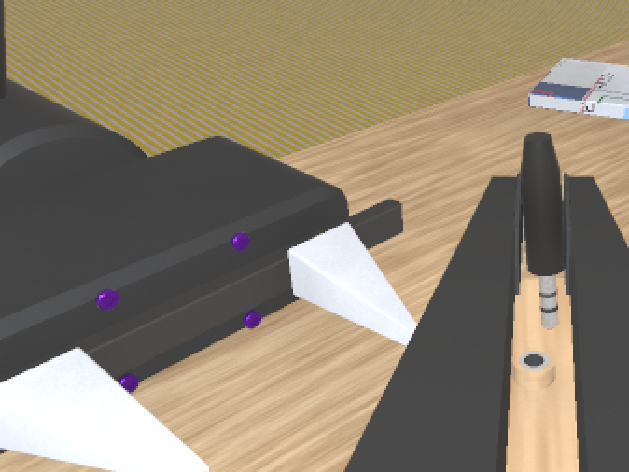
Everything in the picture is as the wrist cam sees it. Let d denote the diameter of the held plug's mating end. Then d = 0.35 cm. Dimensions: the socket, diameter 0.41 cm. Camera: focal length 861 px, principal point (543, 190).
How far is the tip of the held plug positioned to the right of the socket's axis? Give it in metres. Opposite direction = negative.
0.0032
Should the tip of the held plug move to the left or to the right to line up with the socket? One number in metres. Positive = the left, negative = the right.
0.0032
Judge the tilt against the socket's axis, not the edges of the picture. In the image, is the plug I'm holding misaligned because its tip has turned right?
Yes
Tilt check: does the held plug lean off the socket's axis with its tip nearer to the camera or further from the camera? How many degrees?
nearer, 3°
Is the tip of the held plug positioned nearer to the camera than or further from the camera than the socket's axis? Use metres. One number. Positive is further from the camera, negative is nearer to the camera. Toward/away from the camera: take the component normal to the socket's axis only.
-0.0001
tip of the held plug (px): (550, 325)
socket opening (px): (534, 360)
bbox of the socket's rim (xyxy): [524, 354, 543, 366]
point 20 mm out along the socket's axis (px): (534, 280)
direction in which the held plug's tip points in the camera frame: [0.06, 0.90, 0.42]
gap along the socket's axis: 0.0091 m
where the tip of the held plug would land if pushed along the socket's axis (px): (549, 360)
